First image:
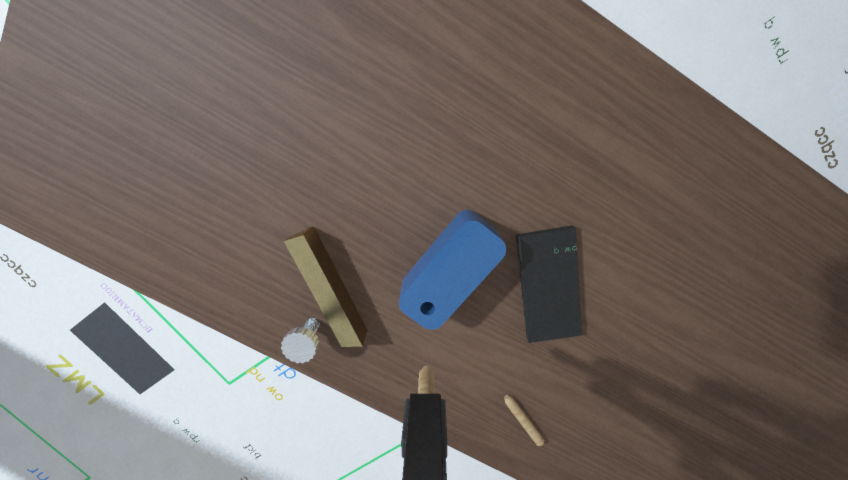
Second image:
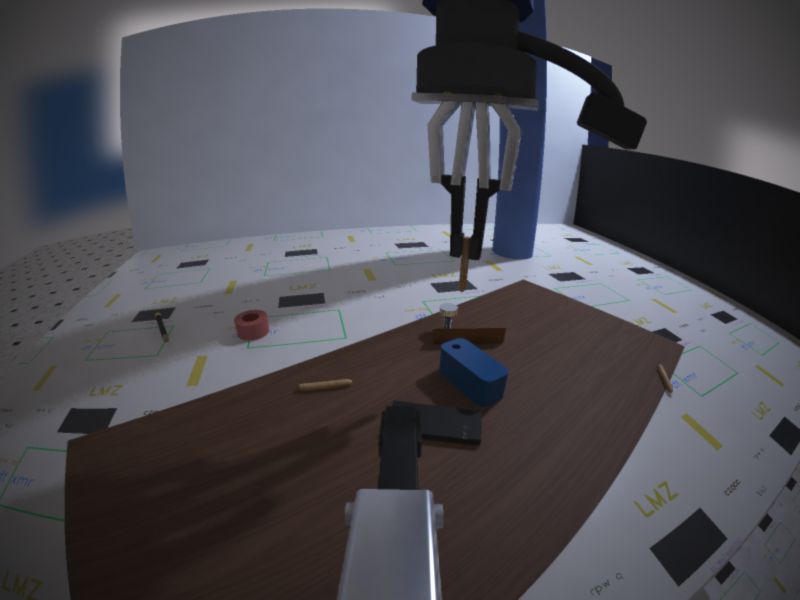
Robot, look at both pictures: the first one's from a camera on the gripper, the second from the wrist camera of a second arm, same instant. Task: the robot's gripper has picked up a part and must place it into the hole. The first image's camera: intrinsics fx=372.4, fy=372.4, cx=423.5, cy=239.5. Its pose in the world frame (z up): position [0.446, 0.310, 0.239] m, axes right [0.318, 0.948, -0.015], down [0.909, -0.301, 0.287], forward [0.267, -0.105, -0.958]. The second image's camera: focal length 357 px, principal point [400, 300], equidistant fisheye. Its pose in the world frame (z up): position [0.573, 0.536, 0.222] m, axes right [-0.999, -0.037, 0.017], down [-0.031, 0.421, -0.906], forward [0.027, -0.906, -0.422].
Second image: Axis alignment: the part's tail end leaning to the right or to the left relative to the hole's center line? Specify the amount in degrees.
0 degrees
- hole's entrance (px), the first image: [427, 308]
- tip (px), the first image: [427, 368]
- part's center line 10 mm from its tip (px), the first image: [426, 385]
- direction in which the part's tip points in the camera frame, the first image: [0.02, -0.28, 0.96]
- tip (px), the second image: [461, 291]
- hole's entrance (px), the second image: [456, 346]
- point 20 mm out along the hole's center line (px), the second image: [458, 326]
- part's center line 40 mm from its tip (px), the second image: [466, 242]
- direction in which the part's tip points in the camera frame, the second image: [-0.03, 0.91, 0.42]
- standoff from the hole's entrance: 51.3 mm
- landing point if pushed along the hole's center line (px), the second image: [456, 346]
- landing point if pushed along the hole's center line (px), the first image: [427, 308]
